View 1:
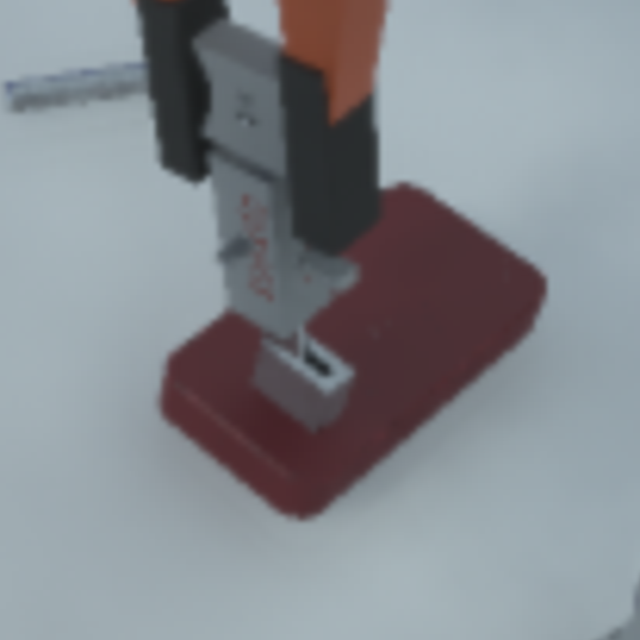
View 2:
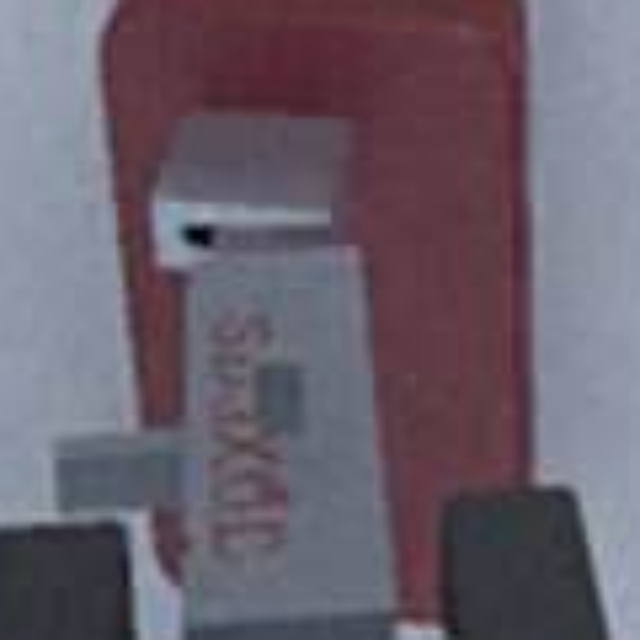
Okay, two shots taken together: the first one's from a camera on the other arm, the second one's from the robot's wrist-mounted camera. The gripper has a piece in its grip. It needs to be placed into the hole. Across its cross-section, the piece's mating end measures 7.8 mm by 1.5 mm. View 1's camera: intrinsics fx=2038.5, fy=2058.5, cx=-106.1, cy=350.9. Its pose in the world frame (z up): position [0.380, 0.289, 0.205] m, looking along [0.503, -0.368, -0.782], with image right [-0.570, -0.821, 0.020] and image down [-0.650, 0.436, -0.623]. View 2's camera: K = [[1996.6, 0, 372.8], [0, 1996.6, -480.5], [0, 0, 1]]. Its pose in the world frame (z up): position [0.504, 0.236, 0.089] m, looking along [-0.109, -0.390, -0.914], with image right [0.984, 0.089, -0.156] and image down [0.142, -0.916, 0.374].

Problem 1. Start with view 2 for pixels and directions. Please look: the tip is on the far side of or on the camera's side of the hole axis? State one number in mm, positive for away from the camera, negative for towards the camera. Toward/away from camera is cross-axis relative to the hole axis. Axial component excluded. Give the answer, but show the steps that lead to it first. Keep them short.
View 2: tip at (272, 234), hole at (242, 240)
View 1: tip at (284, 346), hole at (307, 356)
Let g be the gap along the axis, d the offset away from view 2's camera, and s the offset to the right in view 2
s ≈ 1.8 mm
In view 2 it looks -0.9 mm out along the axis: 0.69 g + 0.72 d - 0.01 s = -0.9
In view 1 it looks -3.4 mm across the axis (right is positive): 0.71 d - 0.71 s = -3.4
Solving: g = 1.8 mm, d = -3.0 mm
So: -3.0

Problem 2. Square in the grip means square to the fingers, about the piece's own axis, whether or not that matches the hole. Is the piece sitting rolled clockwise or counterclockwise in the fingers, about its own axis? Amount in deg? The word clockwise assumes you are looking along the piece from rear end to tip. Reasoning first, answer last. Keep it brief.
Across its tip, its midline runs from (213, 238) to (332, 230)
Square in the fingers, that would run from (213, 238) to (332, 230)
So it's rolled about 0°
So: 0°

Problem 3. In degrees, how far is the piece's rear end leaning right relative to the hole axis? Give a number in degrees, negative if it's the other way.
11

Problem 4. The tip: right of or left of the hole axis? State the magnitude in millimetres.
1.8 mm right

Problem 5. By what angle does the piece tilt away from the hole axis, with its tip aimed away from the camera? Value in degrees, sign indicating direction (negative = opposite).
9

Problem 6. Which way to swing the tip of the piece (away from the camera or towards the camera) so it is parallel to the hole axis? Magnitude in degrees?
9° towards
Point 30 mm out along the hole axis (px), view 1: (350, 206)
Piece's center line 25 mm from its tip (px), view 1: (270, 208)
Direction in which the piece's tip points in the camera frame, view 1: [0.20, 0.69, 0.69]
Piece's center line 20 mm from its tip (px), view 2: (282, 463)
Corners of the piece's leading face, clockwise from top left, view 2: (212, 228), (331, 220), (332, 240), (213, 248)
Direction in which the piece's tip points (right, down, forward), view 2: [-0.08, -0.28, 0.96]
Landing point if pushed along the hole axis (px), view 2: (278, 214)
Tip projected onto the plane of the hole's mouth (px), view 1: (282, 354)

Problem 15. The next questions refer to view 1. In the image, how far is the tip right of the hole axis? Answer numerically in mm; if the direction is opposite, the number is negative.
-3.4

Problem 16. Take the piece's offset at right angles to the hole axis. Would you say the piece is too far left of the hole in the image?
Yes

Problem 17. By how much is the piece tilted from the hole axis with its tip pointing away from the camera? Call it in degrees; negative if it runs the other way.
-2
